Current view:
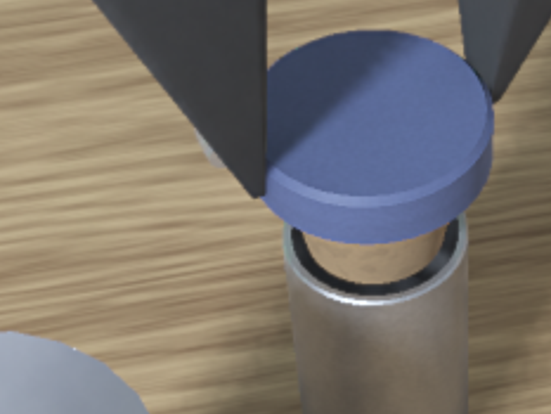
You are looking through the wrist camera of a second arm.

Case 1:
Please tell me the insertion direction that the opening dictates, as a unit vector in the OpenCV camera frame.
[0.01, 0.66, 0.75]
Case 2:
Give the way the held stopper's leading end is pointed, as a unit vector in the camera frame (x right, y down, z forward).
[0.01, 0.66, 0.75]
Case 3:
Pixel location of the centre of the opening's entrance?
(375, 230)
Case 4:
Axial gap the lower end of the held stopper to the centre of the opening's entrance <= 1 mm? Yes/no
yes
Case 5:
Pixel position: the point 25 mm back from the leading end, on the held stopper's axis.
(368, 110)
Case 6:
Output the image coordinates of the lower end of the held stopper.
(375, 230)
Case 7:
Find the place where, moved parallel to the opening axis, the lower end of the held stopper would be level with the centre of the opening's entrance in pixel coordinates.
(375, 231)
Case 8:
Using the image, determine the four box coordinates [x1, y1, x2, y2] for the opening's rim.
[291, 170, 458, 295]
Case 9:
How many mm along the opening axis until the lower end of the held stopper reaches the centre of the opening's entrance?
0 mm
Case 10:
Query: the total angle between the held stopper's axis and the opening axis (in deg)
0 deg
